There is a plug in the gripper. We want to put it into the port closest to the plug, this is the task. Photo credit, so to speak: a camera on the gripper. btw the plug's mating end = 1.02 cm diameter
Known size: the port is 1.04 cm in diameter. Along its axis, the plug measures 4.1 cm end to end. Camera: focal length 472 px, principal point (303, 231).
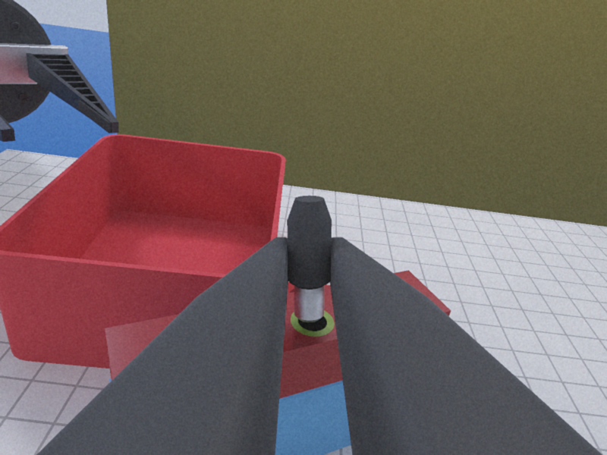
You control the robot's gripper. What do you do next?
Swing the plug's rear end 8 degrees to the right and 13 degrees nearer to the camera, pivoting on its lower end. Move the plug 1 mm to the right and 3 mm further from the camera. Then slide it straight in.
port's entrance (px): (312, 321)
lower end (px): (309, 317)
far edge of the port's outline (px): (313, 311)
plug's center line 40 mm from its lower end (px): (309, 202)
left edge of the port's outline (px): (297, 318)
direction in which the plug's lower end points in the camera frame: [0.00, 0.96, 0.29]
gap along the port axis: 4 mm
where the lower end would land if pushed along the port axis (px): (307, 325)
